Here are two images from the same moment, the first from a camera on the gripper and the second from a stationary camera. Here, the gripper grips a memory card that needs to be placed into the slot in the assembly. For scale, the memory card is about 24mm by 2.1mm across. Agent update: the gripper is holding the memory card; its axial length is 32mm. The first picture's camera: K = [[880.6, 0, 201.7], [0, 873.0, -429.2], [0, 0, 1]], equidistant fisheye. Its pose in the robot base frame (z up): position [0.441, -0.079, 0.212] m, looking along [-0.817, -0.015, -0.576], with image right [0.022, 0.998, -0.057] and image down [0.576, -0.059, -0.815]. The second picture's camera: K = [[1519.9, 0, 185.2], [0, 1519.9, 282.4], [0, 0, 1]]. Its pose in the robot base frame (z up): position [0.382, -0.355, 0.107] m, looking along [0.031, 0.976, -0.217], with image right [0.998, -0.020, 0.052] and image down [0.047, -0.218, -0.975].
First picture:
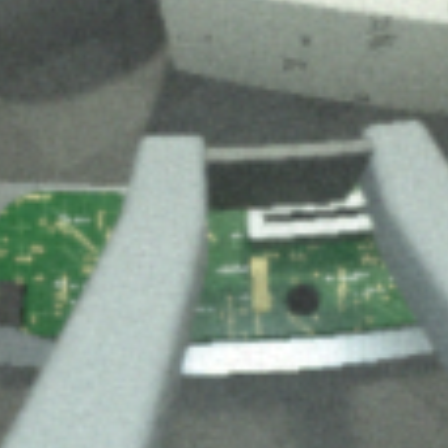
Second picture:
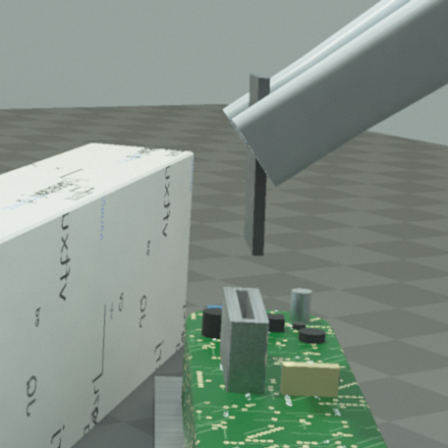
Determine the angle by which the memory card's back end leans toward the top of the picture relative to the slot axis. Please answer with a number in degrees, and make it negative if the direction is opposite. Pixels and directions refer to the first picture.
1
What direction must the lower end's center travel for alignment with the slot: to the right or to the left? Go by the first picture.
right
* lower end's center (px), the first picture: (275, 204)
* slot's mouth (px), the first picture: (328, 214)
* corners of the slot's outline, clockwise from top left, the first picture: (262, 213), (393, 201), (394, 212), (262, 225)
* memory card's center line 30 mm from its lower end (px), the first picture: (289, 155)
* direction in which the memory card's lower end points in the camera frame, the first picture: [0.00, 0.83, 0.56]
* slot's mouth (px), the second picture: (245, 304)
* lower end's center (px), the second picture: (253, 246)
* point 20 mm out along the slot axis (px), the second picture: (251, 203)
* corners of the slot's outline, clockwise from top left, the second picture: (235, 289), (247, 290), (255, 319), (242, 318)
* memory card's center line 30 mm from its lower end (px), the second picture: (259, 85)
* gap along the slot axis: 13.4 mm
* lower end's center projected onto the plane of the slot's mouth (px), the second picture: (249, 316)
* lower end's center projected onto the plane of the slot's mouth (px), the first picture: (274, 219)
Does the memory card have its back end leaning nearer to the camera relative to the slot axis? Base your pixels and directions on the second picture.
no
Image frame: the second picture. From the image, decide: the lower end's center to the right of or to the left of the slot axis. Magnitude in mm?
right, 0.9 mm
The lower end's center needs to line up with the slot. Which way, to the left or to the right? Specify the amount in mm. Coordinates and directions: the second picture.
left, 0.9 mm
